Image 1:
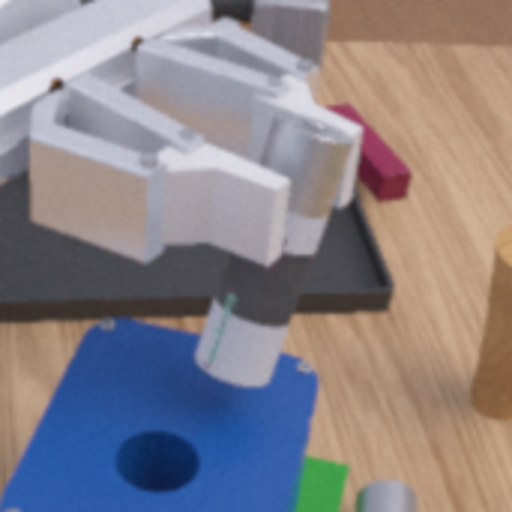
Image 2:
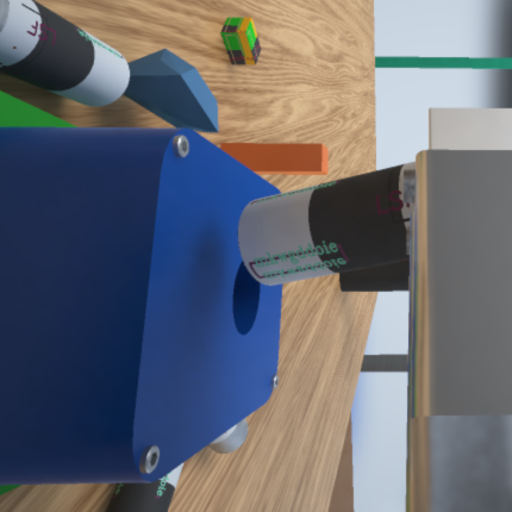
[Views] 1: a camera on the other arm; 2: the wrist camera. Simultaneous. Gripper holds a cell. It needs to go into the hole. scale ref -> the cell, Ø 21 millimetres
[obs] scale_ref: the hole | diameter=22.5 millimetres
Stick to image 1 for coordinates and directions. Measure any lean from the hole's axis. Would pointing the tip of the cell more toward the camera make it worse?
Yes

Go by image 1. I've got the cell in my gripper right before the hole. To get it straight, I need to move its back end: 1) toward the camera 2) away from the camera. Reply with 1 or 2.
1

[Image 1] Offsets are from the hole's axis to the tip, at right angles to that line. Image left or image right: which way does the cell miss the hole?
Image right

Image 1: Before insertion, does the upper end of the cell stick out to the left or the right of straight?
right

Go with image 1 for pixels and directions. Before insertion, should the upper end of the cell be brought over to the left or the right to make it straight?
left

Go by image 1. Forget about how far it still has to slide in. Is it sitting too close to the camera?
No
